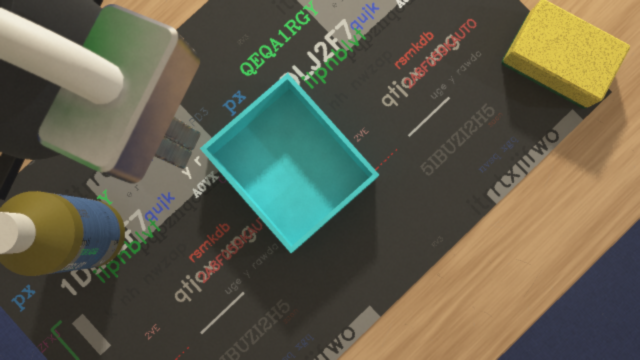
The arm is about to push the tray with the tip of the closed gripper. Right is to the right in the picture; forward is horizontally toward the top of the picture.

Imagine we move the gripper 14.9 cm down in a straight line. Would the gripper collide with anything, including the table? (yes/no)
yes
